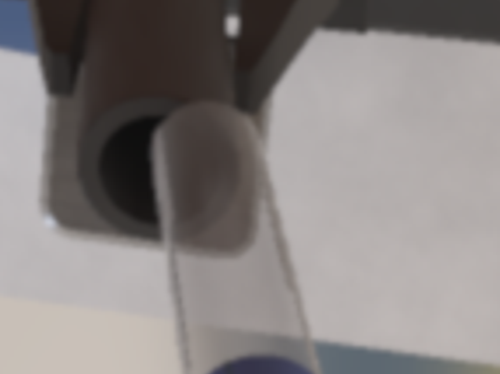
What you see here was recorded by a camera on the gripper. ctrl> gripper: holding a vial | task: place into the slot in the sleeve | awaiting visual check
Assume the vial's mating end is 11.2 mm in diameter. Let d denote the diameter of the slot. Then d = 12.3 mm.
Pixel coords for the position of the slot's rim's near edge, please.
(156, 114)
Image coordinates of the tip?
(207, 150)
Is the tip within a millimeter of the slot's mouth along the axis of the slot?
yes
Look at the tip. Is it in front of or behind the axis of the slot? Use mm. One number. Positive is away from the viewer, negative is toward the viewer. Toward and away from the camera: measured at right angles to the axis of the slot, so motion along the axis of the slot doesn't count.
-2.8
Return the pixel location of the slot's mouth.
(159, 171)
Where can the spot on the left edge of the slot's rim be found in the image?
(98, 170)
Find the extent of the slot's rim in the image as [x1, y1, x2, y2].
[98, 115, 218, 225]
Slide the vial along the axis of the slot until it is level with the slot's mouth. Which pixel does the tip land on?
(207, 146)
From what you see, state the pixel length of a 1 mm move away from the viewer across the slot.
9.1
